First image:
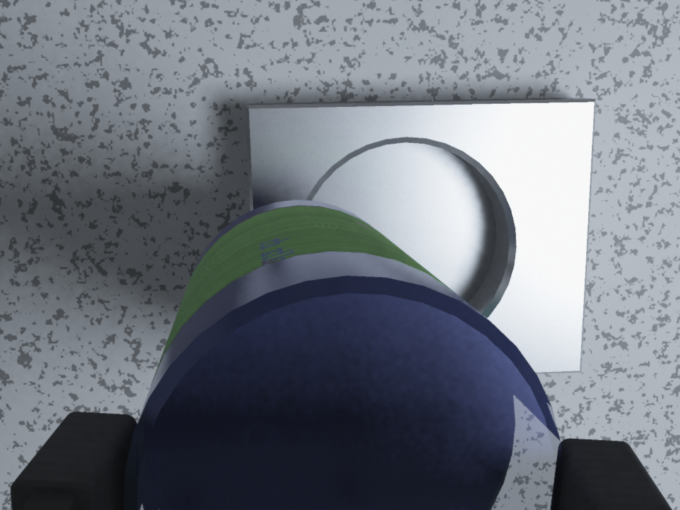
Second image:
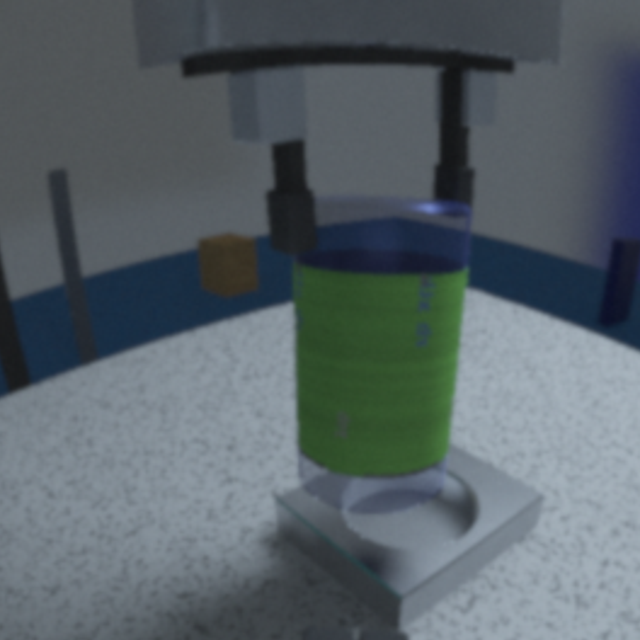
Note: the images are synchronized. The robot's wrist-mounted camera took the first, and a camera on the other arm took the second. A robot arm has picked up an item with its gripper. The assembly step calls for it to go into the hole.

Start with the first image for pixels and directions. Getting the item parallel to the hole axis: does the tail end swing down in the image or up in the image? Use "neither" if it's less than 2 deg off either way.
down

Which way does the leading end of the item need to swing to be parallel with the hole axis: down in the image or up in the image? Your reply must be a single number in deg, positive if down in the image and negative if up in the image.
-3

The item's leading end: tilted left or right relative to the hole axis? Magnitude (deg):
4 deg left

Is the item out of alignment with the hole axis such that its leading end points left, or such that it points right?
left

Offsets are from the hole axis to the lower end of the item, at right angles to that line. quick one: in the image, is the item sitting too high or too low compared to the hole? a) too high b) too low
b

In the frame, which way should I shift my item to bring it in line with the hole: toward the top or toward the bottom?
top

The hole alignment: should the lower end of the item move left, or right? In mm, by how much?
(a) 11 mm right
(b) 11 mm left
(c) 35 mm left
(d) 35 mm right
d

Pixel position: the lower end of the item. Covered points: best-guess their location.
[298, 310]

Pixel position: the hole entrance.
[406, 250]

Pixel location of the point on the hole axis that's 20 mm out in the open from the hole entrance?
[415, 263]

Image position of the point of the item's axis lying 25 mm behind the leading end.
[305, 333]

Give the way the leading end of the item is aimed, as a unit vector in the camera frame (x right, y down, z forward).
[-0.12, -0.16, 0.98]

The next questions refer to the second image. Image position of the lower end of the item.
[371, 475]

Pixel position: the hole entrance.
[408, 500]

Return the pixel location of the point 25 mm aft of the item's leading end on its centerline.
[373, 422]

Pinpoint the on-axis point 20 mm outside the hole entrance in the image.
[411, 468]

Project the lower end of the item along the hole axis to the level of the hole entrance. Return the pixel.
[369, 539]

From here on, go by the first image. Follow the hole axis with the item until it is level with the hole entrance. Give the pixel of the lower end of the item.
[298, 278]
